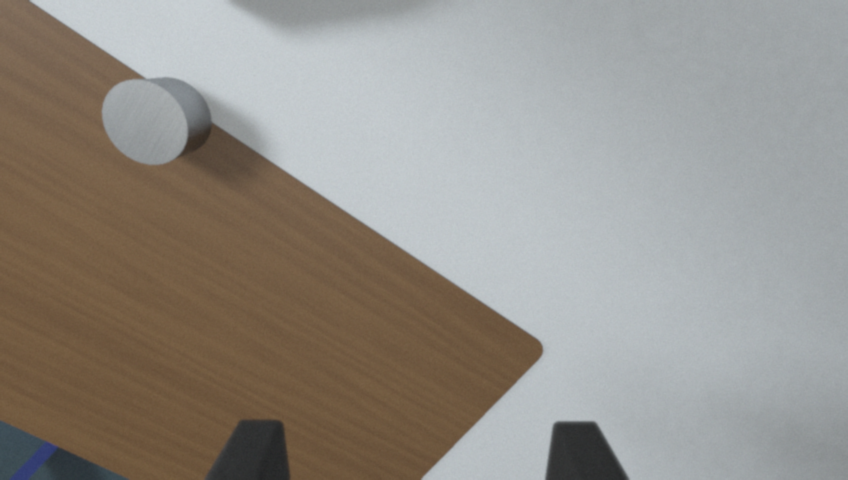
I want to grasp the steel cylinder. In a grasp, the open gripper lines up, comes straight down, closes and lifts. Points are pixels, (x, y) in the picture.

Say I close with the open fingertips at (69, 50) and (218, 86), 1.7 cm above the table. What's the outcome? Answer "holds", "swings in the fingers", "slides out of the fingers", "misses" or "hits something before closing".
slides out of the fingers
